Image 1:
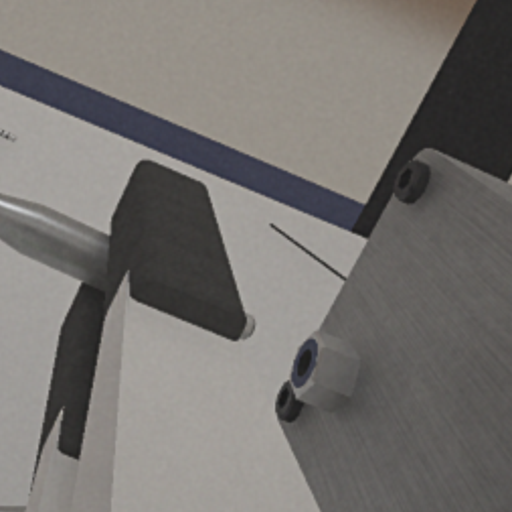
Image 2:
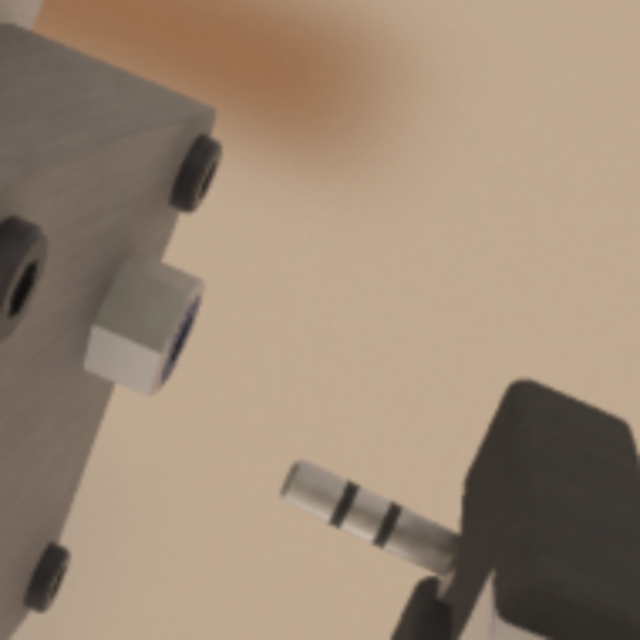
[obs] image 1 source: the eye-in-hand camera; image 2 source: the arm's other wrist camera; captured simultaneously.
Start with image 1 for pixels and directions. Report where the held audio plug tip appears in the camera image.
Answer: (251, 329)
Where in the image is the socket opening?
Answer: (304, 362)
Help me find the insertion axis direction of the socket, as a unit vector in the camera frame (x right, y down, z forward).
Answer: [0.91, 0.39, 0.11]
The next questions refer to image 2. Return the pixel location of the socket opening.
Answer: (180, 339)
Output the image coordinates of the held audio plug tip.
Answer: (286, 477)
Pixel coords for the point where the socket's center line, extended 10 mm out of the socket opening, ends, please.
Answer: (298, 390)
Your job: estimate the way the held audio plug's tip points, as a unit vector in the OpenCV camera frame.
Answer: [-0.89, -0.44, -0.10]
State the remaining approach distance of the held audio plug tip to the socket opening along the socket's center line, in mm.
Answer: 11.9 mm
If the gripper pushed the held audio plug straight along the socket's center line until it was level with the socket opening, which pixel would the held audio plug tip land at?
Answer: (140, 413)
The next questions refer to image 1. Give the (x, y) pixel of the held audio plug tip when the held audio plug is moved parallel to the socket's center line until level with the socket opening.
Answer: (330, 361)
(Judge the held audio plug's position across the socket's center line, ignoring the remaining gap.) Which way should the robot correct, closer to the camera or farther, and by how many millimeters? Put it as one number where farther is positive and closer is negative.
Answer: +7.9 mm
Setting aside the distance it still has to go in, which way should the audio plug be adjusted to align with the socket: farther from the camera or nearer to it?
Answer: Farther
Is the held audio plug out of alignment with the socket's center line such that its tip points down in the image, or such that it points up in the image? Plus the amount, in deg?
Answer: 2° down
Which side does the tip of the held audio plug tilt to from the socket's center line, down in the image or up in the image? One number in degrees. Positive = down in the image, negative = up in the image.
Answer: 2
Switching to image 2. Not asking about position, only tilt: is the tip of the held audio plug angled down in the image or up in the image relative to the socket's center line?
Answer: Up
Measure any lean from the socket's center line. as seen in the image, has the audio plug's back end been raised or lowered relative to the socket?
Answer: it's been lowered.
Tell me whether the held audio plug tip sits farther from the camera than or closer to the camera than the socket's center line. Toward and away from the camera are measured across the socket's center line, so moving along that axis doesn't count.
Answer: Closer
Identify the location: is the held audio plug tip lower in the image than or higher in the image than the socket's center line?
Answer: Lower
